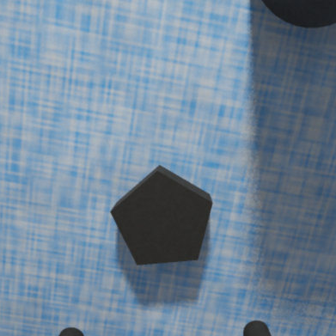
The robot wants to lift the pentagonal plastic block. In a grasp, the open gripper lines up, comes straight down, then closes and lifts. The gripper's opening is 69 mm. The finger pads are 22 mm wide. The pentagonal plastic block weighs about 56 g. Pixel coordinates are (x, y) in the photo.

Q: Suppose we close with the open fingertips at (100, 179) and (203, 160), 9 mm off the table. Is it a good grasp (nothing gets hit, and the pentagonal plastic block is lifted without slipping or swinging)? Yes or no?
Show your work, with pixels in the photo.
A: Way in: clear.
The fingers overlap it by 13 mm from their tips.
They meet a corner or a slope.
That's too steep for friction to hold.
Answer: No
